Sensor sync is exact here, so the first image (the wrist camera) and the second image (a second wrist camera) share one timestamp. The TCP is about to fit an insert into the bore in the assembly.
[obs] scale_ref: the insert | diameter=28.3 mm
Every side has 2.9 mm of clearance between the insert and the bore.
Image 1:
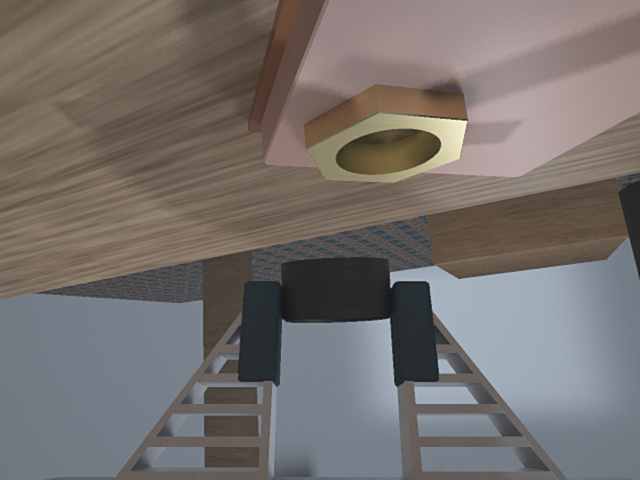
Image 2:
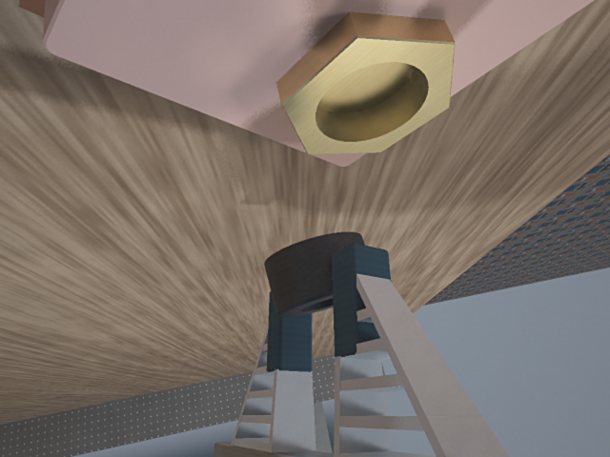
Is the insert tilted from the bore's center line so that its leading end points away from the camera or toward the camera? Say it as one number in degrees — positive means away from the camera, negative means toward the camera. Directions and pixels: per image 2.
-6

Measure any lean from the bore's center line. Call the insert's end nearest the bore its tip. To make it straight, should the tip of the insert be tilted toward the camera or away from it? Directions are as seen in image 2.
The tip should be tilted 6° away from the camera.

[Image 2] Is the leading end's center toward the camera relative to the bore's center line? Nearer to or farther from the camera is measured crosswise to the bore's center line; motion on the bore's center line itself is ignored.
no

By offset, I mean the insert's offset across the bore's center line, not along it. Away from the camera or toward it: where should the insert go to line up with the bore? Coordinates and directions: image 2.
Toward it

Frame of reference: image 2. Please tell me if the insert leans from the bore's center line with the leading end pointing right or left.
left

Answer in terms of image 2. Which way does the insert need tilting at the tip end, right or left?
Right
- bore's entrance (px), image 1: (387, 154)
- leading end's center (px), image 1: (334, 262)
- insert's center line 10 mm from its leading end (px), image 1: (336, 301)
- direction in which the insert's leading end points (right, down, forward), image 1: [-0.04, -0.99, 0.14]
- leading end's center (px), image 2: (313, 251)
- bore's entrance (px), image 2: (371, 106)
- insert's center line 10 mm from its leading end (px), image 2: (323, 286)
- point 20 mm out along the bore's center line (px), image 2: (390, 163)
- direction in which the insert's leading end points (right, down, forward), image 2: [-0.27, -0.91, 0.30]
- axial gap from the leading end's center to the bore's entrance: 37.6 mm
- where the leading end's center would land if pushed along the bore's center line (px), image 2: (288, 141)
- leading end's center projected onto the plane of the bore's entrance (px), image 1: (323, 132)

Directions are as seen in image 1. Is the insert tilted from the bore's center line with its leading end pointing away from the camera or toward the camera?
toward

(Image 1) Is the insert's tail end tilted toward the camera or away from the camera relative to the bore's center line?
away
